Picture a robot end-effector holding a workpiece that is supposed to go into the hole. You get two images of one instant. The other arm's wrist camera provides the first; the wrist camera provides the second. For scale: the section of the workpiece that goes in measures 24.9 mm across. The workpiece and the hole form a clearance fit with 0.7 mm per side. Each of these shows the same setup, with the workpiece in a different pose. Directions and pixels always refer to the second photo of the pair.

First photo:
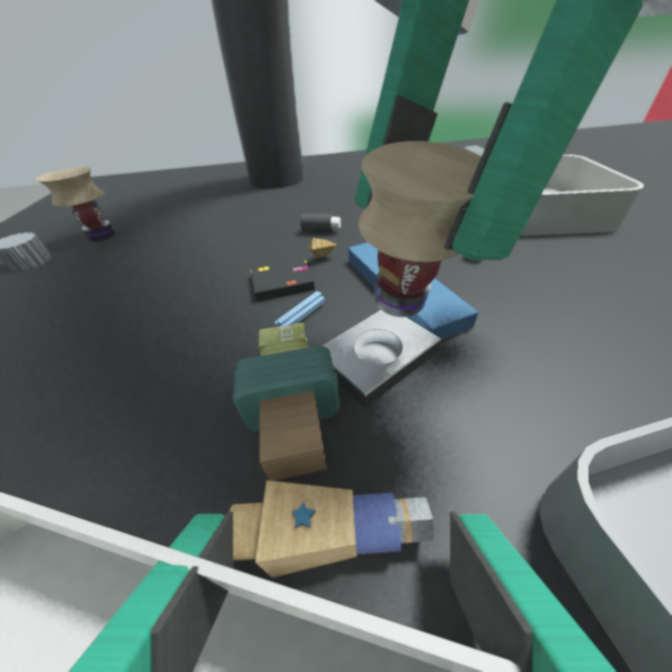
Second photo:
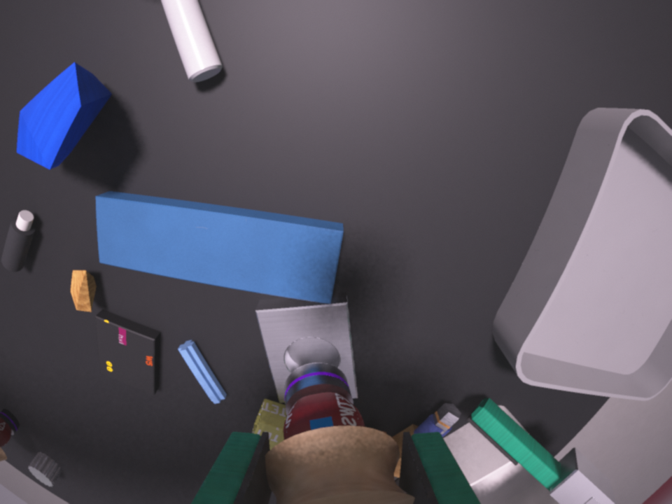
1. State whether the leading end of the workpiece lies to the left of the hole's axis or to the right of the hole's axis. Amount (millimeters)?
right, 2.4 mm

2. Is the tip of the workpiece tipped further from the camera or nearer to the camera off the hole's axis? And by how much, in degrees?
nearer, 1 degree

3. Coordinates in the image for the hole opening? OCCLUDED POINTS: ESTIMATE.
(312,360)

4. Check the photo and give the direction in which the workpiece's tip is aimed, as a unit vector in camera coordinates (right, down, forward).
[-0.16, -0.37, 0.91]

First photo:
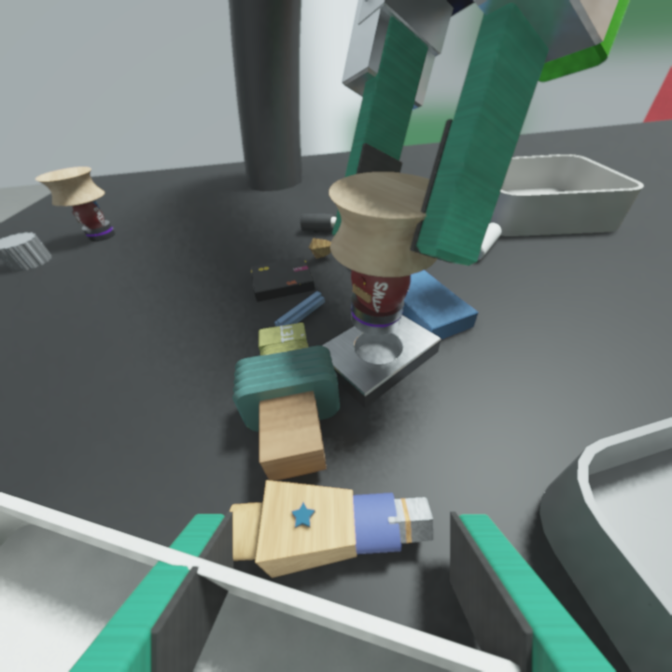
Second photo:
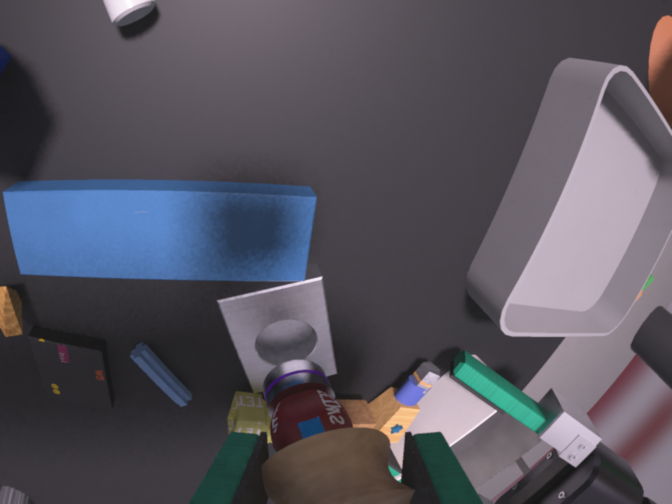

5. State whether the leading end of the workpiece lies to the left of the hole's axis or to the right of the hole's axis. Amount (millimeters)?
left, 0.6 mm

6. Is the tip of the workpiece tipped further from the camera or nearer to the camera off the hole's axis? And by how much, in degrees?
further, 2 degrees

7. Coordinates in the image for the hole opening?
(286,344)

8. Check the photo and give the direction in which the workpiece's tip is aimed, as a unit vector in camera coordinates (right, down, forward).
[-0.33, -0.43, 0.84]

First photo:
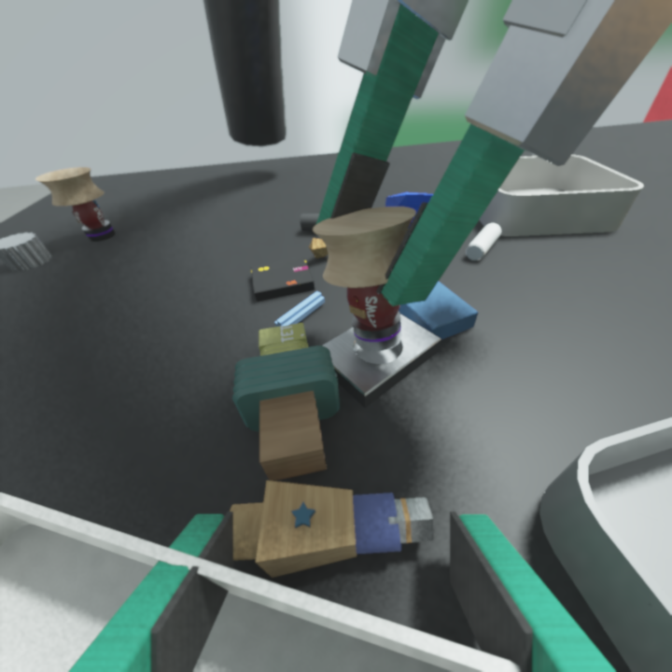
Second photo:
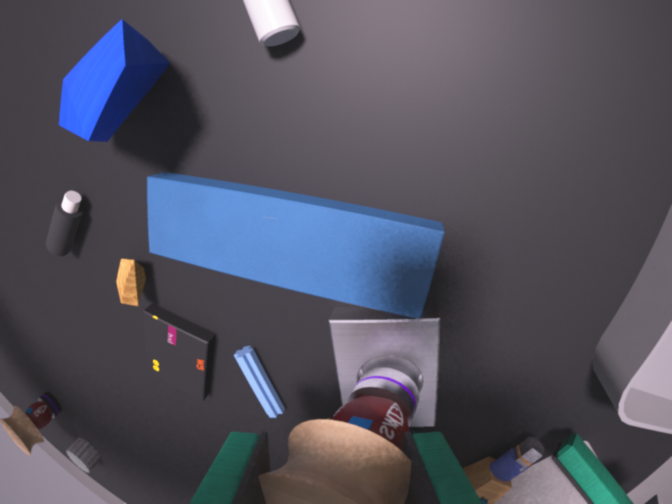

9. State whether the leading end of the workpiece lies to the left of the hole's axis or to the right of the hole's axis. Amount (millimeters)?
right, 0.2 mm

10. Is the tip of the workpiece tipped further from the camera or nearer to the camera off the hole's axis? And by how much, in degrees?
0 degrees

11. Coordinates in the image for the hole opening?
(389,382)

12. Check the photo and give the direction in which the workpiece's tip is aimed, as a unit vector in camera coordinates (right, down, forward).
[0.41, -0.32, 0.86]

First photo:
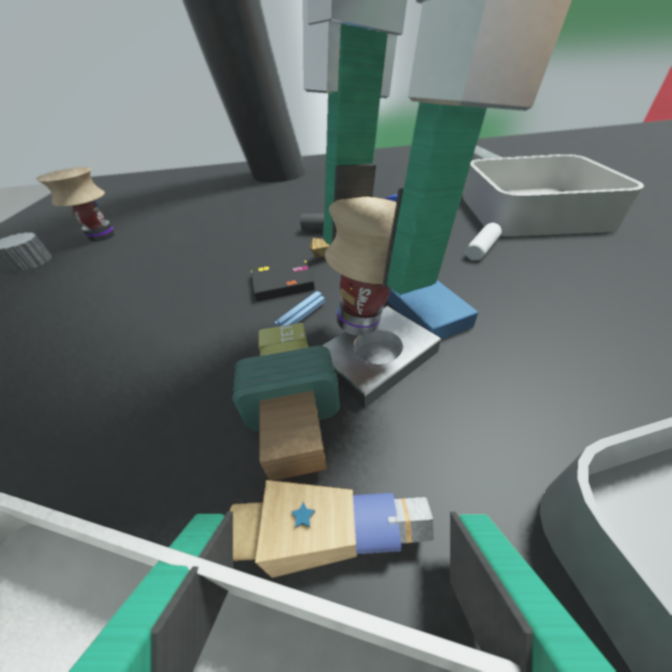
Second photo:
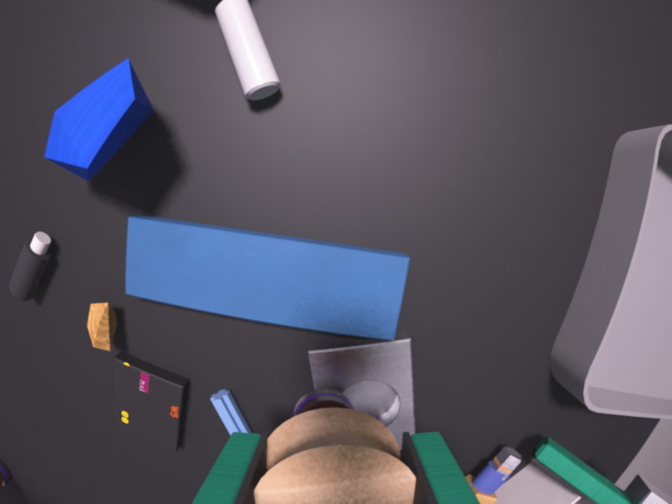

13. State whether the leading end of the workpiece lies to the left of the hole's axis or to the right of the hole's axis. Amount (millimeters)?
left, 18.9 mm

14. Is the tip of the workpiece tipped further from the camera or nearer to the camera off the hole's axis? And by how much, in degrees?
further, 8 degrees

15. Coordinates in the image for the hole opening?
(369,407)

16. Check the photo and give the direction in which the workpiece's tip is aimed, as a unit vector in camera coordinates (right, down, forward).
[-0.09, 0.01, 1.00]
